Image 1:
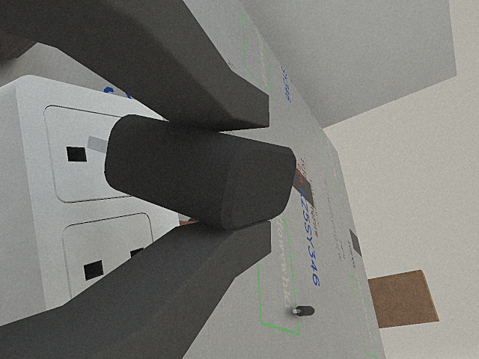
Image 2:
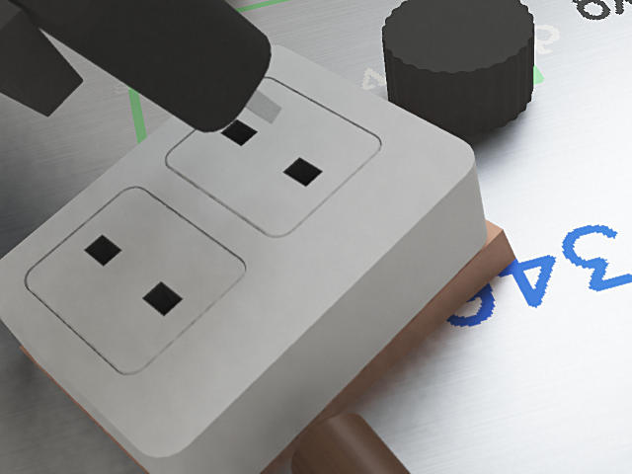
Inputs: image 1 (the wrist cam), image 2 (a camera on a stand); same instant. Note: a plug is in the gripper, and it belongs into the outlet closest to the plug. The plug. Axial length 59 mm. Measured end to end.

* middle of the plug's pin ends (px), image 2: (236, 92)
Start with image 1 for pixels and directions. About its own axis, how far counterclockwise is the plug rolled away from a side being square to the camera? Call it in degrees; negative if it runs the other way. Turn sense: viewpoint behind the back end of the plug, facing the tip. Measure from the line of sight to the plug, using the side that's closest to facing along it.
8
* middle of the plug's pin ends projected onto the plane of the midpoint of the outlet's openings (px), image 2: (256, 141)
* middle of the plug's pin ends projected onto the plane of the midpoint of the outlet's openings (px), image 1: (90, 153)
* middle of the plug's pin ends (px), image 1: (121, 144)
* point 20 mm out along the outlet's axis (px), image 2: (245, 88)
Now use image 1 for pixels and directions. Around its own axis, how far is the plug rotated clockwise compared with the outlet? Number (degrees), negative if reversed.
1
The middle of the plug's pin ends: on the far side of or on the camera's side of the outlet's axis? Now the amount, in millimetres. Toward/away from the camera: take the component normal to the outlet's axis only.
camera's side, 5 mm
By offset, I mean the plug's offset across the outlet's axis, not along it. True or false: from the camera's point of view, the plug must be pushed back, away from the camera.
True
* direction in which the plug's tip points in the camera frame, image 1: [-0.86, -0.24, 0.45]
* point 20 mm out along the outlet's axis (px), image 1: (139, 144)
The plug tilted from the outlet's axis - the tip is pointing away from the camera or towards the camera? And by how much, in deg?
away, 8 deg
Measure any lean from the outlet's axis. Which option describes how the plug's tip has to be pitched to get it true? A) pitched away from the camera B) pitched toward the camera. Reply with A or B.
B
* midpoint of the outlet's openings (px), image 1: (101, 155)
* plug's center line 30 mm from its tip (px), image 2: (149, 27)
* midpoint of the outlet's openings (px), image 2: (270, 151)
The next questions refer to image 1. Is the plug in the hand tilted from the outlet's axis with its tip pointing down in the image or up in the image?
up
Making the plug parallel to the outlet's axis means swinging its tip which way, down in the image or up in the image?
down
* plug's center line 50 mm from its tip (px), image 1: (242, 178)
